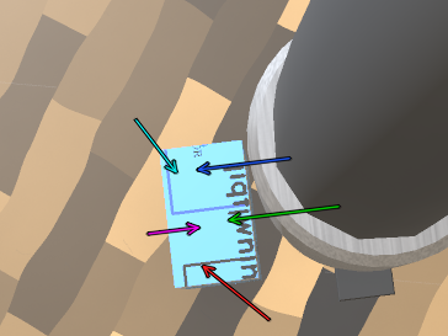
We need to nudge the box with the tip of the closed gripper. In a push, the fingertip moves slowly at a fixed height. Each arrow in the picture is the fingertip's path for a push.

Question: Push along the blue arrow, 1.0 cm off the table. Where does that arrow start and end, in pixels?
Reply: From [289, 158] to [198, 169]

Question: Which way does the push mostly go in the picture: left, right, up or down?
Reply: left

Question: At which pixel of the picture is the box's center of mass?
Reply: [213, 218]

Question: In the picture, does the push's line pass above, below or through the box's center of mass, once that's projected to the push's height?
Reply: Above it

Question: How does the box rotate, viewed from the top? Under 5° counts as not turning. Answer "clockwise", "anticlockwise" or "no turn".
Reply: anticlockwise
